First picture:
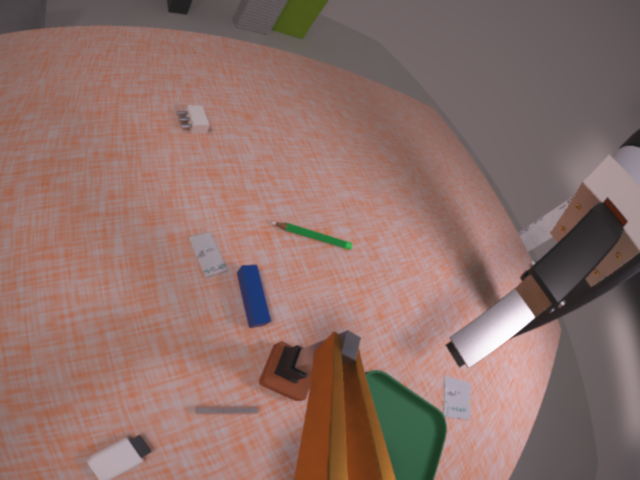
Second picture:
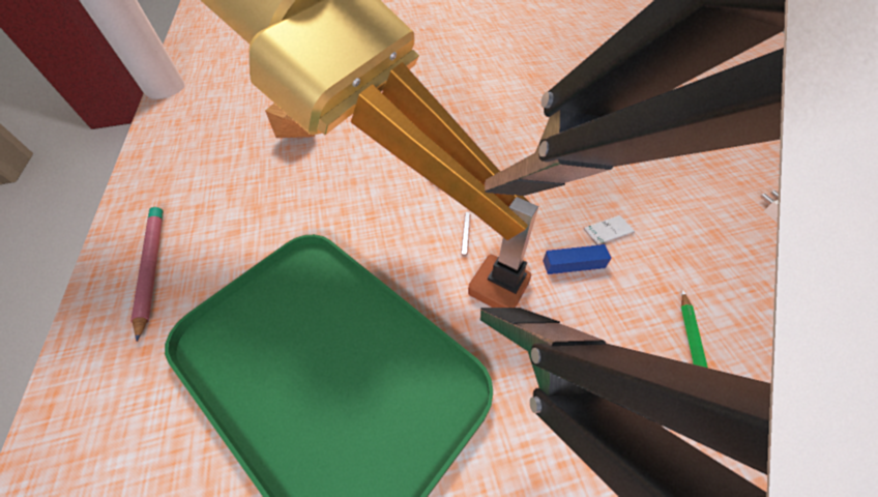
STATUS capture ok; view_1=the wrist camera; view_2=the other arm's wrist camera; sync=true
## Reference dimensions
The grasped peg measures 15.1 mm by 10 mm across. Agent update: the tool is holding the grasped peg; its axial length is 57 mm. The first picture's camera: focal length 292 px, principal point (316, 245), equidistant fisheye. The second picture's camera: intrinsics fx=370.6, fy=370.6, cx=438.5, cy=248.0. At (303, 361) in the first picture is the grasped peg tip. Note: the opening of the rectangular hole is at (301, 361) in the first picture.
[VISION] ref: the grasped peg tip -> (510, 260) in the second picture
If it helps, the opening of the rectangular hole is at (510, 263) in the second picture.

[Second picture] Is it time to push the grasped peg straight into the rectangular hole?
Yes. It's lined up and straight, so guide it straight in.
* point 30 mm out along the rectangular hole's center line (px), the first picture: (323, 354)
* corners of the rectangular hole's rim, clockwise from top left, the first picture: (298, 347), (312, 354), (305, 375), (290, 368)
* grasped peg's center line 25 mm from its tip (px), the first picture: (322, 355)
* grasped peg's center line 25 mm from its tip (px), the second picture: (515, 239)
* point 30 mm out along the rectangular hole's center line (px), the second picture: (516, 237)
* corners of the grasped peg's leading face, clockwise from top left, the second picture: (504, 251), (523, 260), (517, 270), (498, 261)
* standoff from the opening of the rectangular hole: 3.2 mm
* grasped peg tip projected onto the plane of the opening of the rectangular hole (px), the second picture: (509, 263)
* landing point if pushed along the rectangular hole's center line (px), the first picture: (301, 361)
